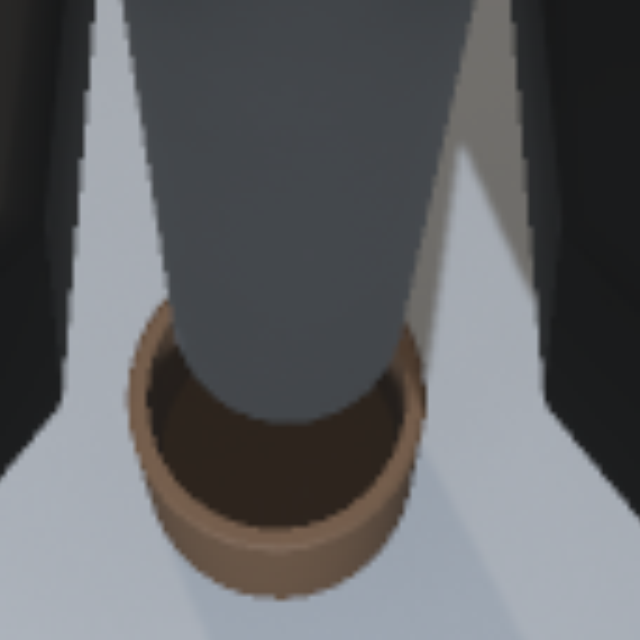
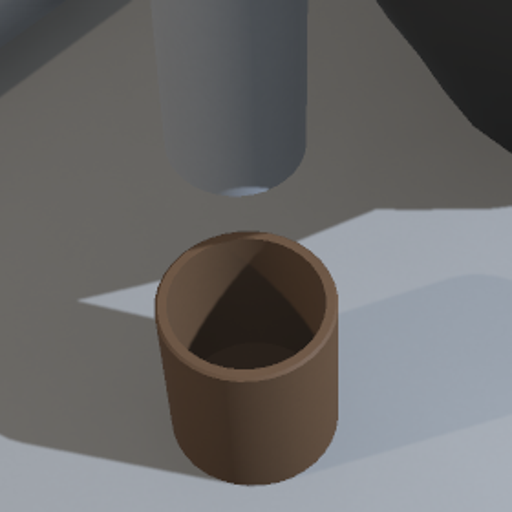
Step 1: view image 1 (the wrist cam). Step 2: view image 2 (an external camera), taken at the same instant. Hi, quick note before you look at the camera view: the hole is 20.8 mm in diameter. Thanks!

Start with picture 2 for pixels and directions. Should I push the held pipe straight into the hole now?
Yes. It's lined up and straight, so slide it straight in.
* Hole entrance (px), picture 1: (276, 394)
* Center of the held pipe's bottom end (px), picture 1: (287, 302)
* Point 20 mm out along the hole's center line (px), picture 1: (274, 336)
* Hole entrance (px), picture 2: (246, 302)
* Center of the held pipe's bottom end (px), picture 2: (235, 141)
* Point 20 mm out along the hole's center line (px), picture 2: (238, 204)
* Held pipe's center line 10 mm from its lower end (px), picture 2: (232, 79)
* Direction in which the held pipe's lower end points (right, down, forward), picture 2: [-0.03, 0.52, 0.85]
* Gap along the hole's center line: 30.2 mm
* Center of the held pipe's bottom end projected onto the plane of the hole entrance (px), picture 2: (247, 295)
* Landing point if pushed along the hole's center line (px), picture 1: (289, 394)

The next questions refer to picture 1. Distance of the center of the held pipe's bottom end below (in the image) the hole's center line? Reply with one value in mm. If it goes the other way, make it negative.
0.0

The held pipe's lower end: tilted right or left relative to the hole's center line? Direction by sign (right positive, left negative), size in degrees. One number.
-1
